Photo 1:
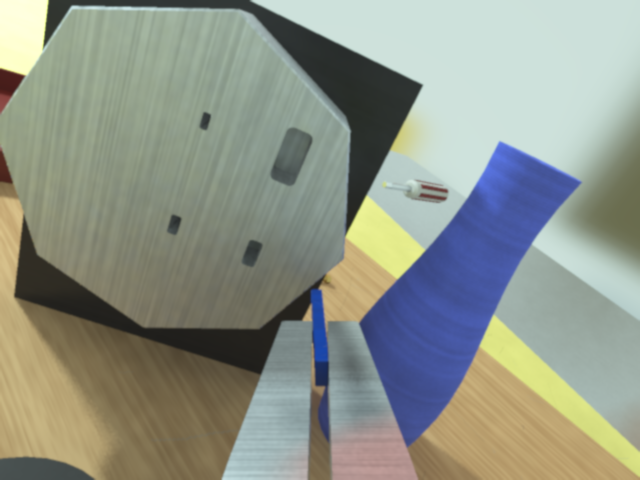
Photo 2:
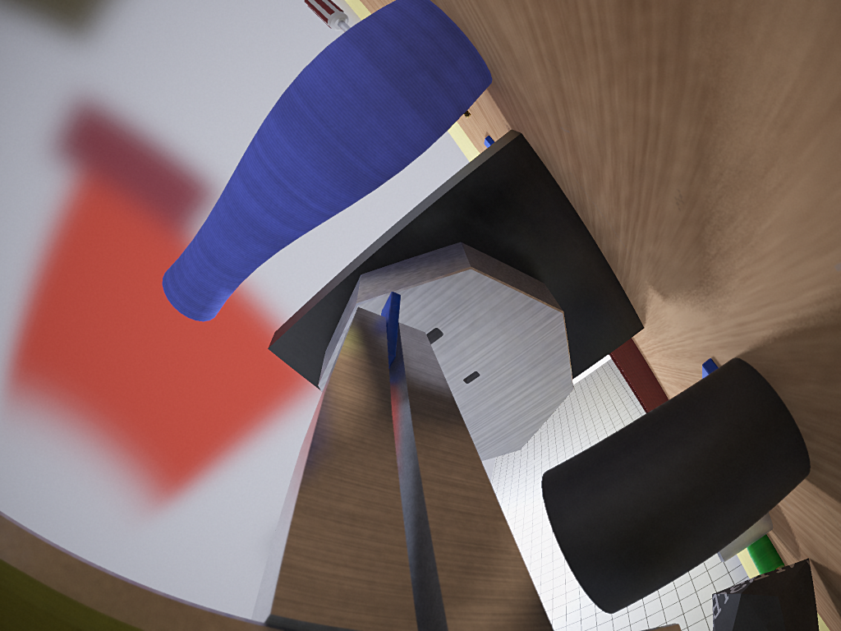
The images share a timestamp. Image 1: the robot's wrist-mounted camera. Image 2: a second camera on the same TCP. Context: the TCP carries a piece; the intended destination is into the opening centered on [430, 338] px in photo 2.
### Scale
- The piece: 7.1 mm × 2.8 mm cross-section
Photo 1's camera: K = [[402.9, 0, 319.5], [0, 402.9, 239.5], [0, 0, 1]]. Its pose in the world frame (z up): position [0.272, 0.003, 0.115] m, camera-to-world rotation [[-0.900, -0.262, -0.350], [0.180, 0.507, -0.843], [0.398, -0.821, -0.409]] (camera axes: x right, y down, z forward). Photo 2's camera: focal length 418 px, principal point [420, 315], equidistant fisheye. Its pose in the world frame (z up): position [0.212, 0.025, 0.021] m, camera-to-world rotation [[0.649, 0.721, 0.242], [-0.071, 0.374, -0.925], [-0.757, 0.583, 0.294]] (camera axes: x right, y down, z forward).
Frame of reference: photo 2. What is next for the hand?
Tilt the piece's tail end 4 degrees right, pivoting on its tip. Turn it 23 degrees clockwise, as seen from its tail end. Shift the piece 10.3 mm right and 17.2 mm away from the camera. Then slide it straight in.

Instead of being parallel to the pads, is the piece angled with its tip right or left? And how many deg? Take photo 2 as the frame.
right, 3 degrees
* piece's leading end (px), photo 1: [316, 300]
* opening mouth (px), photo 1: [251, 253]
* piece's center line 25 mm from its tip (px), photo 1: [321, 366]
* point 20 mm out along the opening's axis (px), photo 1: [238, 296]
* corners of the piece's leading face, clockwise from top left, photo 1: [311, 289], [321, 288], [321, 311], [311, 312]
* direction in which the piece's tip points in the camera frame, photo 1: [-0.05, -0.41, 0.91]
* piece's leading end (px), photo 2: [391, 303]
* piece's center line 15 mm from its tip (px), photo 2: [387, 334]
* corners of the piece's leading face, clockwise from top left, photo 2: [391, 290], [401, 294], [390, 315], [381, 311]
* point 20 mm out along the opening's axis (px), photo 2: [436, 380]
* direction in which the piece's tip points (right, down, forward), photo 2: [0.00, -0.52, 0.85]
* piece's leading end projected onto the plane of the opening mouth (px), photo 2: [391, 290]
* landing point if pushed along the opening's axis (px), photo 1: [316, 285]

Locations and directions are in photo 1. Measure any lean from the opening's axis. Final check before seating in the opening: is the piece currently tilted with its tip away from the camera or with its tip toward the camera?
It is tilted with its tip 3° away from the camera.

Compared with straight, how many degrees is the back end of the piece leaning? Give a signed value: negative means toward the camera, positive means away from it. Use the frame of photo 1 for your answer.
-3°
